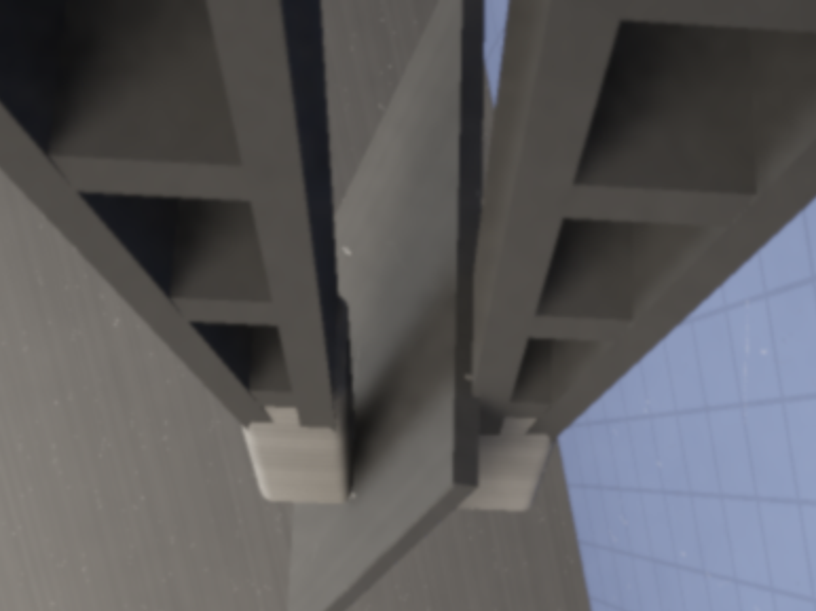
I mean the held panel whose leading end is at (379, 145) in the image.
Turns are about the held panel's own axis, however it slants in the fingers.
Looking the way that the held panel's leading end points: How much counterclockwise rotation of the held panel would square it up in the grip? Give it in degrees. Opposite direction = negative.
18
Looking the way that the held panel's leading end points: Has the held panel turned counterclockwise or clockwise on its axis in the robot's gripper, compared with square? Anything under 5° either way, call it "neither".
clockwise
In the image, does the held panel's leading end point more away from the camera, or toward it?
away
